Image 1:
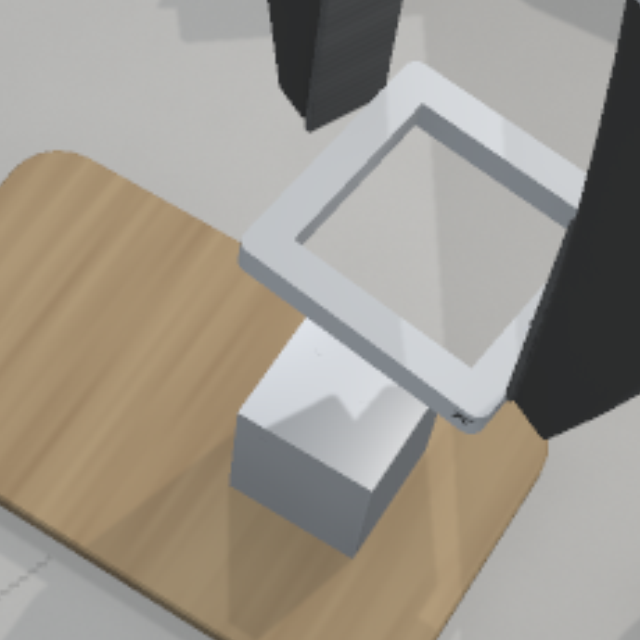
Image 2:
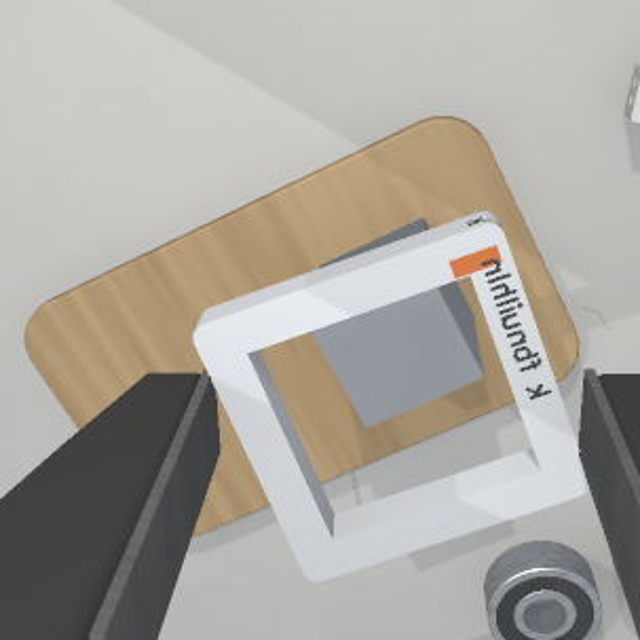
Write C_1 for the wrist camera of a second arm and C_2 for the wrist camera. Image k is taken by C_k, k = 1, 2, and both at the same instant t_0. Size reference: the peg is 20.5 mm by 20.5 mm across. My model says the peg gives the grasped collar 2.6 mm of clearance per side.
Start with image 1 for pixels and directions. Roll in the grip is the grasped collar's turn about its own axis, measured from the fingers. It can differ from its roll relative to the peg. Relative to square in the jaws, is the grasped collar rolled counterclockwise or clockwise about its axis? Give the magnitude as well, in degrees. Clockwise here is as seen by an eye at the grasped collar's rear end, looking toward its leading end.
20° counterclockwise
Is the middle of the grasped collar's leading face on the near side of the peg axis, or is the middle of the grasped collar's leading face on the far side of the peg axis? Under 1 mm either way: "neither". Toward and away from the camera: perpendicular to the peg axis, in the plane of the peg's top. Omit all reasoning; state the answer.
Far side
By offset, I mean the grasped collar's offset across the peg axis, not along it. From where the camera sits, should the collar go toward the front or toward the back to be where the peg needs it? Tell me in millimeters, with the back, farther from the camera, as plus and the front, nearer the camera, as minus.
-6.5 mm
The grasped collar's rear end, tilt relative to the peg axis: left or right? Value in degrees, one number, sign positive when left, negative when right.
-3
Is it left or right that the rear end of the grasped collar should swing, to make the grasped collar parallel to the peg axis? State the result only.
Left
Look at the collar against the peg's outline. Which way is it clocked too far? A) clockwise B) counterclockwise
A
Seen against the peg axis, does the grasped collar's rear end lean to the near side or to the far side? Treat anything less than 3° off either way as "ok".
ok
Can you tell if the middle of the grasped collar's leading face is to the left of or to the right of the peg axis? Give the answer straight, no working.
Right
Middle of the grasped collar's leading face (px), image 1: (438, 251)
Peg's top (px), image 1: (344, 393)
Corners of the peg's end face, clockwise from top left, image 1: (317, 300), (450, 375), (372, 491), (237, 412)
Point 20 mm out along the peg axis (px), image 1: (360, 320)
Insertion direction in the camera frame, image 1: [0.03, 0.47, 0.88]
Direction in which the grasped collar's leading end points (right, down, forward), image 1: [-0.01, 0.45, 0.89]
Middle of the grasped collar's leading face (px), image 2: (397, 392)
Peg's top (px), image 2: (395, 350)
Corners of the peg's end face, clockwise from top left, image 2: (305, 321), (426, 266), (484, 377), (366, 428)
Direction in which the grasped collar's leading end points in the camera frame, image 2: [-0.03, -0.28, 0.96]
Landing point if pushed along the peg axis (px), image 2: (399, 292)
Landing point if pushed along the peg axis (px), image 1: (406, 365)
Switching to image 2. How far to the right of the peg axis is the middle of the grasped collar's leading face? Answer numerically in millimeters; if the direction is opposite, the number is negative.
0.3
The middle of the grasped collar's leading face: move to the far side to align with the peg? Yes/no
Yes
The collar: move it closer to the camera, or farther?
Farther
